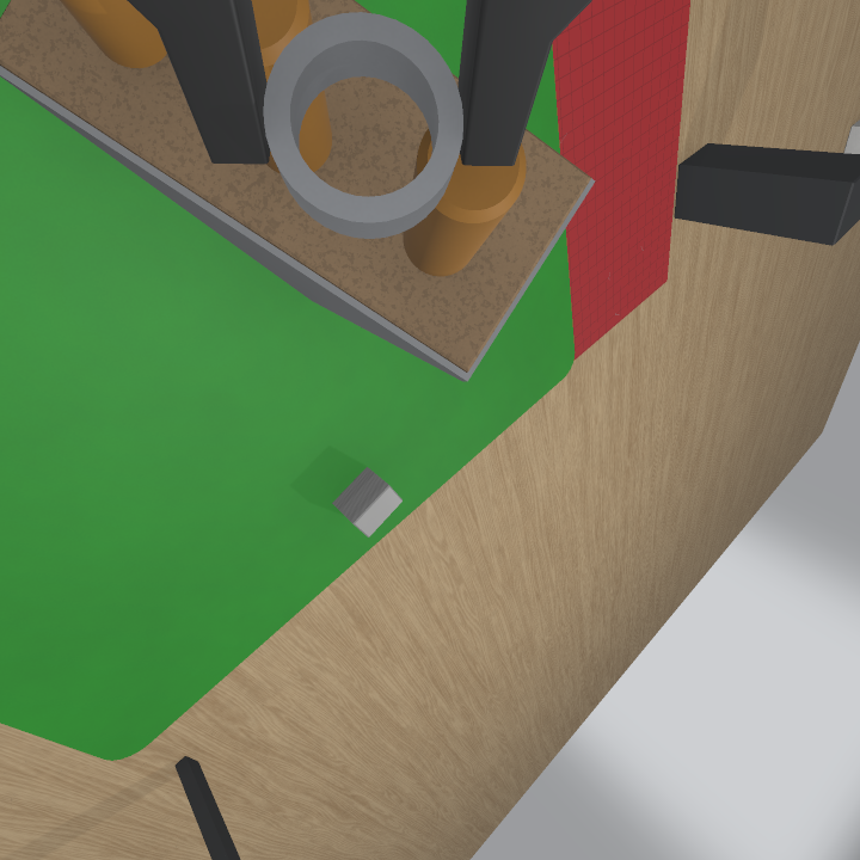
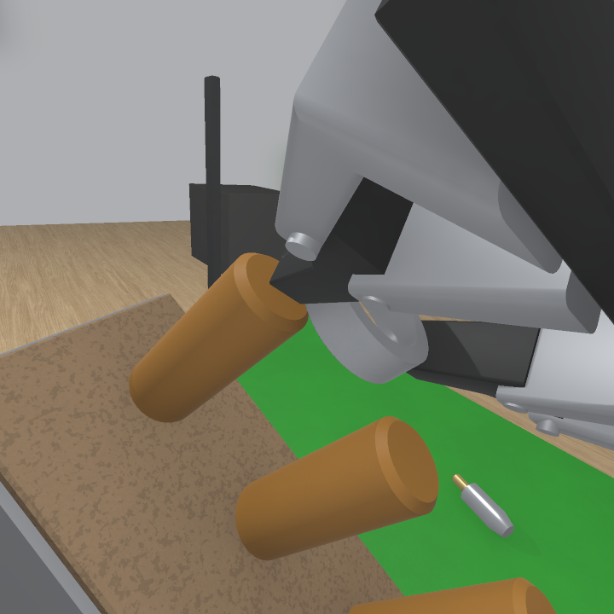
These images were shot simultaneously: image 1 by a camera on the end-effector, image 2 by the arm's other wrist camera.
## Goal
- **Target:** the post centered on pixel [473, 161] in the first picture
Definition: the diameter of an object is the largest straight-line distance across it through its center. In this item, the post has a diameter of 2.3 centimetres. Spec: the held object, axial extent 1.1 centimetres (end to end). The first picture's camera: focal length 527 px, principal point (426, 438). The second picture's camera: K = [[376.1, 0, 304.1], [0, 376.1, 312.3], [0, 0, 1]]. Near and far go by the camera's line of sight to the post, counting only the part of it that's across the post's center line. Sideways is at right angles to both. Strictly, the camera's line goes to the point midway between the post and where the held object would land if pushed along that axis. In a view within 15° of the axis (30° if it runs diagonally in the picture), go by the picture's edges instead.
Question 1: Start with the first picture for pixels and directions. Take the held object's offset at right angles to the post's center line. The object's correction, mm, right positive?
21 mm
